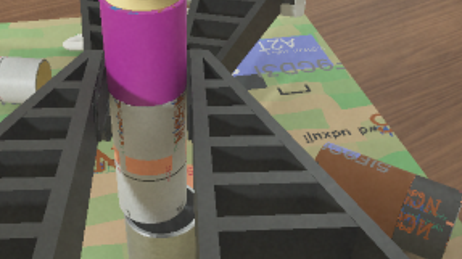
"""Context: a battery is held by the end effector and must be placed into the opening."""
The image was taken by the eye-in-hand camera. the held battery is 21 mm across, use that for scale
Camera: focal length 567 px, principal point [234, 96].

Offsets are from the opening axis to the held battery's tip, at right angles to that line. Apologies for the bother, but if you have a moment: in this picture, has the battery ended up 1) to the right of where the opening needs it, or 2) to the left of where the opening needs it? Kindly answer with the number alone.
2
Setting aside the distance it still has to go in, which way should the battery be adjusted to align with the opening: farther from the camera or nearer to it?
Nearer
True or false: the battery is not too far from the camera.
False
